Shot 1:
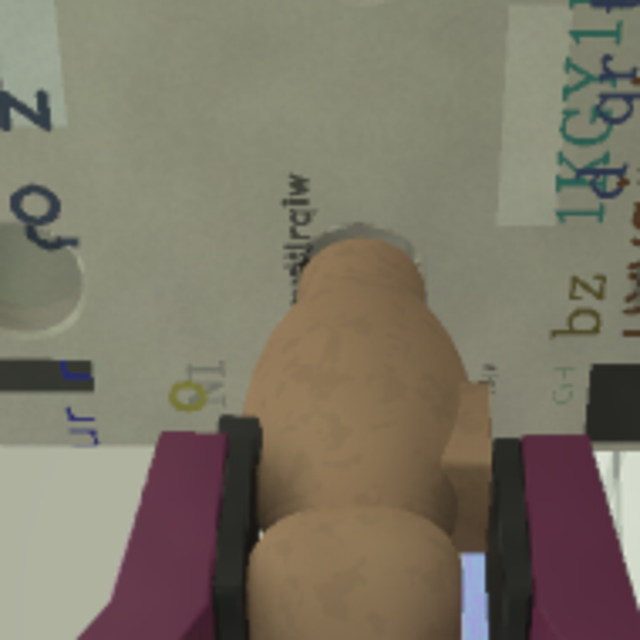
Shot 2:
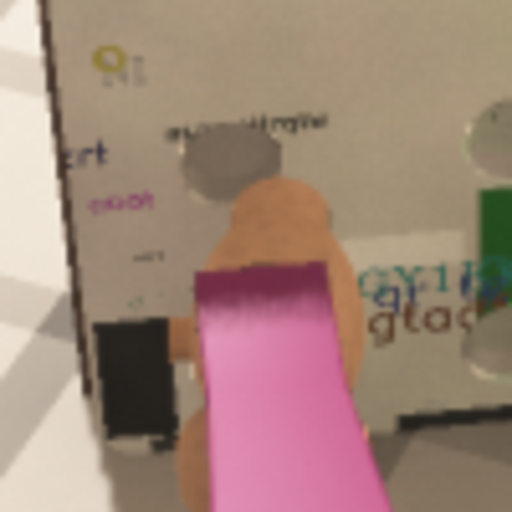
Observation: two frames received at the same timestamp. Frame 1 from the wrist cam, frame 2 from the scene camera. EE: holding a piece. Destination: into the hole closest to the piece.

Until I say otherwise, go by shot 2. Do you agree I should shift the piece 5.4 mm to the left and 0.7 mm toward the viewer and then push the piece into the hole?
Not yet. Tilt the piece's back end 6° to the right, pivoting on its tip. Then make that move, and guide it straight in.
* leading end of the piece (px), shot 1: (361,287)
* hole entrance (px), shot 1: (359,284)
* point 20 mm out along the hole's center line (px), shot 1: (356,392)
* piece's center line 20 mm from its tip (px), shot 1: (359,421)
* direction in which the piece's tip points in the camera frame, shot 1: [0.02, -0.73, 0.69]
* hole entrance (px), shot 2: (231,166)
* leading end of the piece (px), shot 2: (280,213)
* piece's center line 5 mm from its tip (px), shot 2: (279,239)
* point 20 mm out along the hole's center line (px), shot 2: (243,268)
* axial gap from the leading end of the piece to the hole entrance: 9.7 mm
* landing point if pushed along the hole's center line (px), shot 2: (273,165)
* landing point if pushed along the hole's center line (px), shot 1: (362,237)
